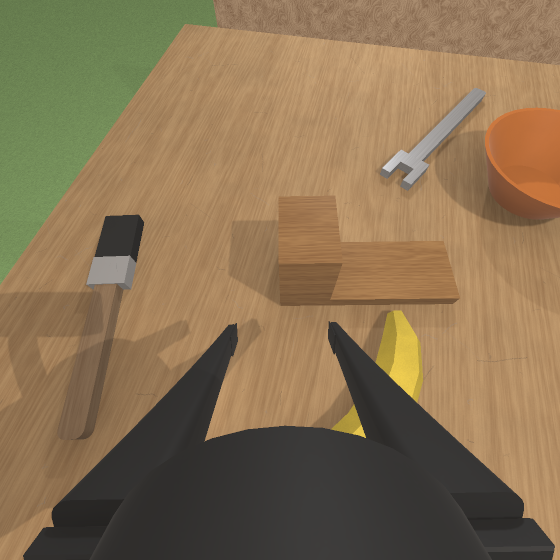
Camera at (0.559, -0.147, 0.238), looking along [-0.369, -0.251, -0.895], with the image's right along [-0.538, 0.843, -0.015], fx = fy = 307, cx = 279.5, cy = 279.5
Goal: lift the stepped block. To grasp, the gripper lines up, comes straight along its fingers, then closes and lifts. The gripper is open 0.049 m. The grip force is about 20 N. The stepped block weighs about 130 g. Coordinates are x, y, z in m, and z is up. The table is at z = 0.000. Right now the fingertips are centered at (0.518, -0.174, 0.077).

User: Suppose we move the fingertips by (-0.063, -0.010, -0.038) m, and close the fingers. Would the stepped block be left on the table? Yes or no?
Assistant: Yes

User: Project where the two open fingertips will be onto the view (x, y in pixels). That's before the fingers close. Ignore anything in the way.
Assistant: (284, 270) and (350, 268)

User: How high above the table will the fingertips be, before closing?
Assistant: 0.039 m

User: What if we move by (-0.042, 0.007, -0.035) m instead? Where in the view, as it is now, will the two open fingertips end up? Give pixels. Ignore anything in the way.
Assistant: (288, 302) and (360, 300)

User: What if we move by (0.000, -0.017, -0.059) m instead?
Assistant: (229, 343) and (297, 342)

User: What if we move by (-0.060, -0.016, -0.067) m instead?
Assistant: (276, 286) and (336, 284)

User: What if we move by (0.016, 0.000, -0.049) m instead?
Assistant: (233, 372) and (307, 371)
